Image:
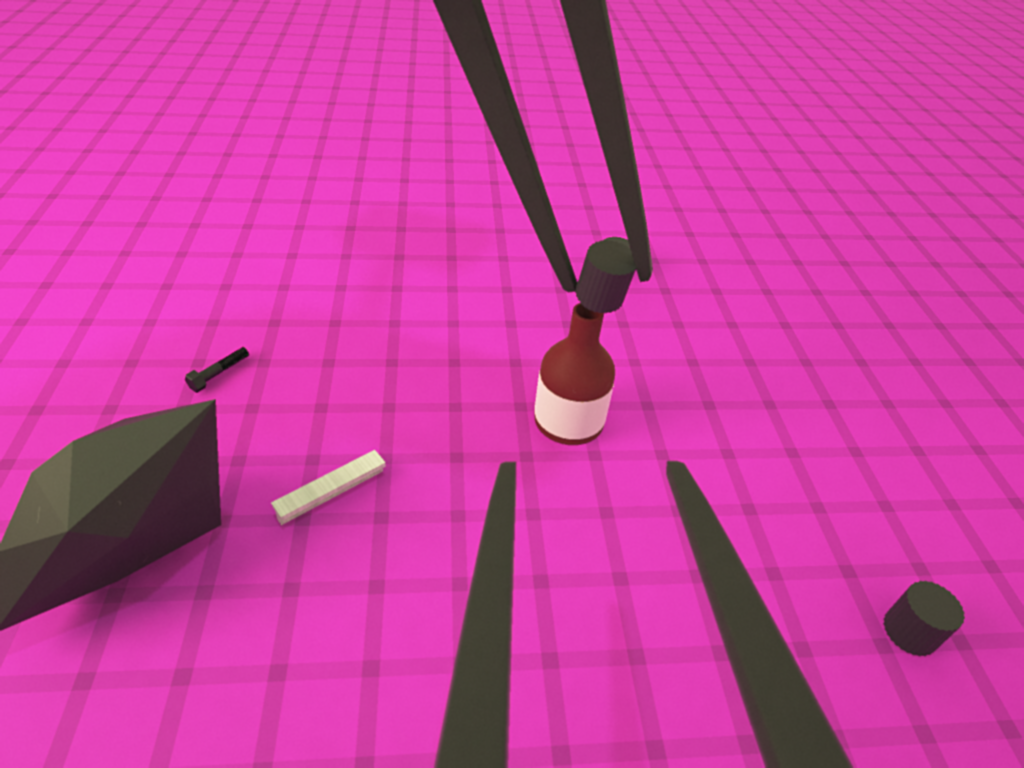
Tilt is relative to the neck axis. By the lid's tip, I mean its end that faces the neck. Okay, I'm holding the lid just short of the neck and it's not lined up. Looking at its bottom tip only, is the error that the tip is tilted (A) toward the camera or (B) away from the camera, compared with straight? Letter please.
B

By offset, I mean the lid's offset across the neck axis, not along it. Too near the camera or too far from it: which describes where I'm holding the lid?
Too near the camera.

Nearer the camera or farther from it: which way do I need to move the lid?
Farther from it.

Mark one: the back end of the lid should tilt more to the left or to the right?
left

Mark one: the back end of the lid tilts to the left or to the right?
right

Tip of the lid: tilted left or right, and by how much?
Left by 6°

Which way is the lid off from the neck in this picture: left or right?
right

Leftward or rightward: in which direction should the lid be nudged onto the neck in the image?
Leftward
